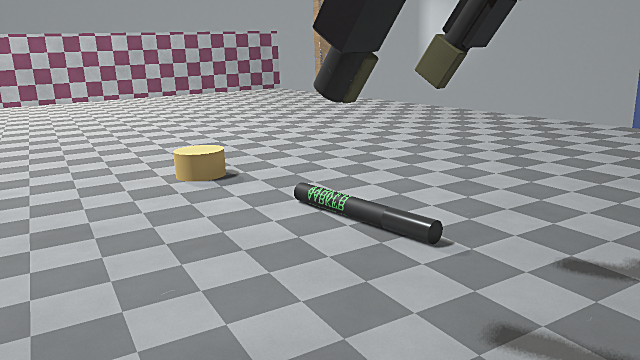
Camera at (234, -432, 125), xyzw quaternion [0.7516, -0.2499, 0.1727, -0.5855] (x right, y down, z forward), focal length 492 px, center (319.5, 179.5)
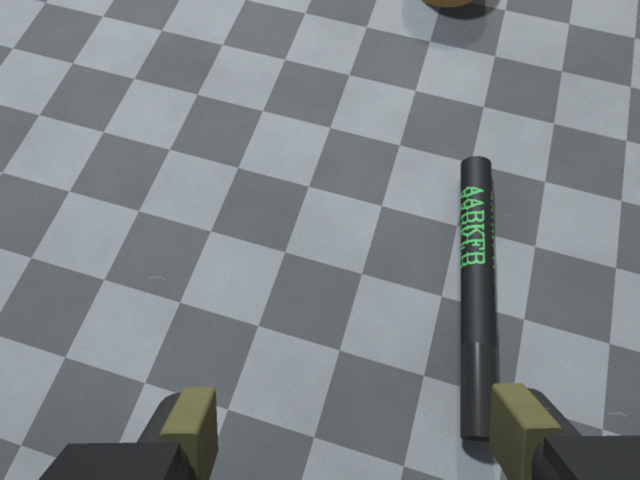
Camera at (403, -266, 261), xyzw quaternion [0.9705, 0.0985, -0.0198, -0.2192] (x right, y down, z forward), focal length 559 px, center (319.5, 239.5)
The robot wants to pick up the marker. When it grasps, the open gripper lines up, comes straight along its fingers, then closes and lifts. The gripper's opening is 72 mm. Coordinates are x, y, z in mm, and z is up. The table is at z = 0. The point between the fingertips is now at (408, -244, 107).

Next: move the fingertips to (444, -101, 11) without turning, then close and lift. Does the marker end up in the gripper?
Yes

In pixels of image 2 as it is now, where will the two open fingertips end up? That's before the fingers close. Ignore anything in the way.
(390, 180) and (527, 179)

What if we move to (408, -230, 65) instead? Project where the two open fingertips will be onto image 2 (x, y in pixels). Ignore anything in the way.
(249, 393) and (458, 390)

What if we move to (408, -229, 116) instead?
(228, 355) and (503, 351)

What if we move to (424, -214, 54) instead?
(305, 365) and (499, 363)
